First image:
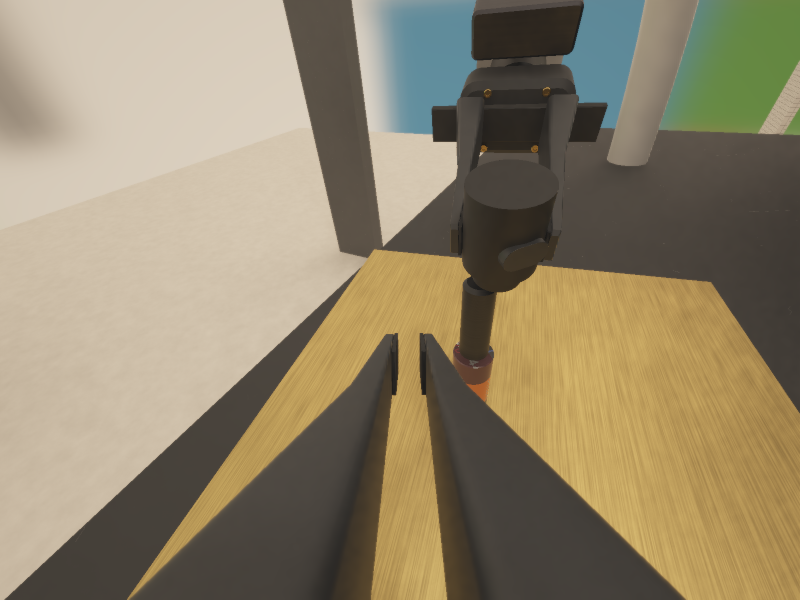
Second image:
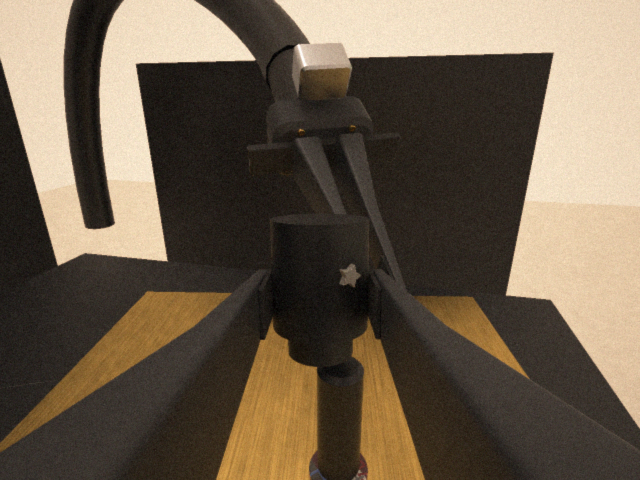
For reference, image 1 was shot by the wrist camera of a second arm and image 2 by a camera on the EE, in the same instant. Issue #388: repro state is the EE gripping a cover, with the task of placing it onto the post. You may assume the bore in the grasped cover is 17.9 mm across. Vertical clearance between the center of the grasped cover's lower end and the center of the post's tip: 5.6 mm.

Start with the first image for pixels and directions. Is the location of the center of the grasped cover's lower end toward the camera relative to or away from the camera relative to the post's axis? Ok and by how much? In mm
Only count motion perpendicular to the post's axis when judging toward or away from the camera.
toward, 0.6 mm
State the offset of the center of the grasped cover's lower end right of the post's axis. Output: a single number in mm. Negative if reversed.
+7.2
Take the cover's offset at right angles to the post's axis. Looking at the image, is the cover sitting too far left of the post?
No
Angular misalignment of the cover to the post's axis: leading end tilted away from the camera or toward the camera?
away
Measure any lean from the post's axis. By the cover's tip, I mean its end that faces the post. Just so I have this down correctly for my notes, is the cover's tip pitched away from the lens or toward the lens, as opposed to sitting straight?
Away
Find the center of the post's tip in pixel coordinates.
[480, 282]
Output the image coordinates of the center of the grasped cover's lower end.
[496, 274]
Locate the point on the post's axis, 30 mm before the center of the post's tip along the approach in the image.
[485, 226]
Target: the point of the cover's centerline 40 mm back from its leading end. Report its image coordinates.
[507, 201]
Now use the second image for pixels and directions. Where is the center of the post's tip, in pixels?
[340, 365]
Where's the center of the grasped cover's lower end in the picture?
[320, 351]
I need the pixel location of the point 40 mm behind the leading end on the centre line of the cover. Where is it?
[319, 242]
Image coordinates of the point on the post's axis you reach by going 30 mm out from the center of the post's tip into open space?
[341, 292]
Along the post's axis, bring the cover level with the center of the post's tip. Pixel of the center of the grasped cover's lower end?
[320, 363]
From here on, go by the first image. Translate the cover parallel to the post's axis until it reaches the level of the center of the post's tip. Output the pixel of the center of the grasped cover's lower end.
[495, 284]
